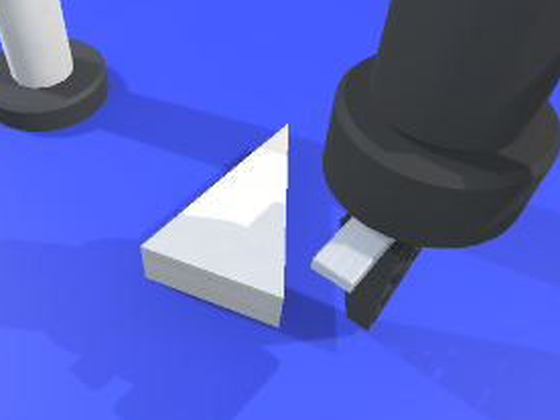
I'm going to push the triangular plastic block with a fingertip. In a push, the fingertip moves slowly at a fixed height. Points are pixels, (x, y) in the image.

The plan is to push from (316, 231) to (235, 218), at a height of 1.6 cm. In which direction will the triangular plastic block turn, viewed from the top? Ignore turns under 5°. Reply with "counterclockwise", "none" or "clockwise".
counterclockwise

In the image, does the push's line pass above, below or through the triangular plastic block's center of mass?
Above it

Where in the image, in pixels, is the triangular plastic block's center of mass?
(238, 230)
